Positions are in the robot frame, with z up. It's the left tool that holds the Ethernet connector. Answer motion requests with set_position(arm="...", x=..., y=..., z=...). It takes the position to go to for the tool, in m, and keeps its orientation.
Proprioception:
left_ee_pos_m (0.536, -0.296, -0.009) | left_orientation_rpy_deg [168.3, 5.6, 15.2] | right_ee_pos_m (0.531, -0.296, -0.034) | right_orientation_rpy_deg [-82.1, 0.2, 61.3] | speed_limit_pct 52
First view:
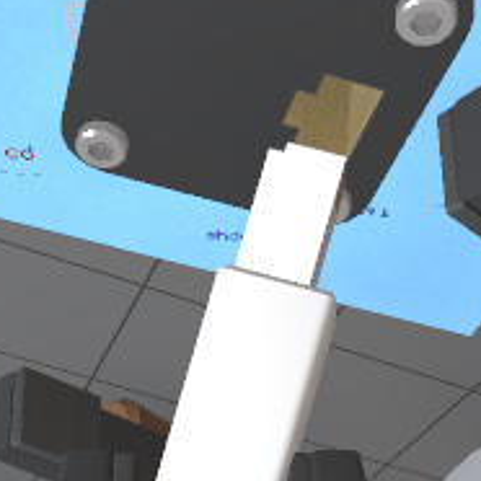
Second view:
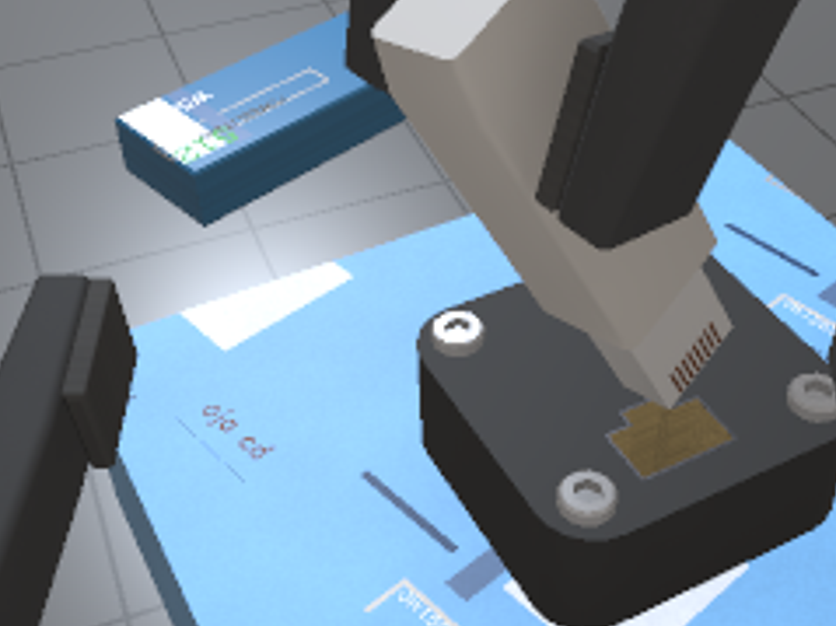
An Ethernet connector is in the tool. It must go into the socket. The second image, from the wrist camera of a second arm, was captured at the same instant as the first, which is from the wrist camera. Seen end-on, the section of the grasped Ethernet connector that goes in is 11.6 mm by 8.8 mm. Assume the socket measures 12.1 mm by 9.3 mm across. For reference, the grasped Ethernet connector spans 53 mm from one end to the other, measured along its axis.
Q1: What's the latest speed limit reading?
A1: 52%
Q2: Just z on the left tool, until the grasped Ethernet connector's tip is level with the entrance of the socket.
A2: set_position(arm="left", x=0.536, y=-0.296, z=-0.019)
